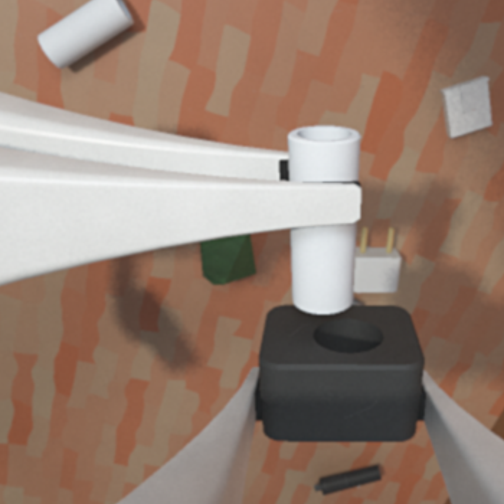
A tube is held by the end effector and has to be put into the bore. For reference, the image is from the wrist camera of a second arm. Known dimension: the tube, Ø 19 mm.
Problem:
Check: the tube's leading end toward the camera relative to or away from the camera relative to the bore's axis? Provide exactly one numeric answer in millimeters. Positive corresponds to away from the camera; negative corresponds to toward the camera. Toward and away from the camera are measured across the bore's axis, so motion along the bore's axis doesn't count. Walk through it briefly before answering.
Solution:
Tip at (322, 298), bore at (348, 335)
Gap along the axis ≈ 7.8 mm
Pushed straight in, it lands at (322, 320)
Its miss has a component of 14.2 px away from the camera
Scale that way ≈ 1.51 px/mm
Offset = 14.2 / 1.51 = 9.4 mm
Answer: 9.4

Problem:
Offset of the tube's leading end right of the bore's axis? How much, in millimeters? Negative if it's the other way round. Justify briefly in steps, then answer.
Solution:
Tip at (322, 298), bore at (348, 335)
Gap along the axis ≈ 7.8 mm
Pushed straight in, it lands at (322, 320)
Its miss has a component of 25.8 px left
Scale that way ≈ 3.2 px/mm
Offset = 25.8 / 3.2 = 8.1 mm
Answer: -8.1

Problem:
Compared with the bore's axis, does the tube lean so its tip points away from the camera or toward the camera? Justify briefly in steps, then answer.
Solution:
If it were straight, the tube would be seen about 65° from end-on
It's seen about 61° from end-on
Its rear end leans 65 - 61 = 4° toward the camera, so its tip points away from the camera
Answer: Away
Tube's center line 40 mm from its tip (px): (324, 168)
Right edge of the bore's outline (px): (383, 335)
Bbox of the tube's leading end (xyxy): [292, 284, 353, 313]
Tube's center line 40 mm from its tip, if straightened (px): (324, 166)
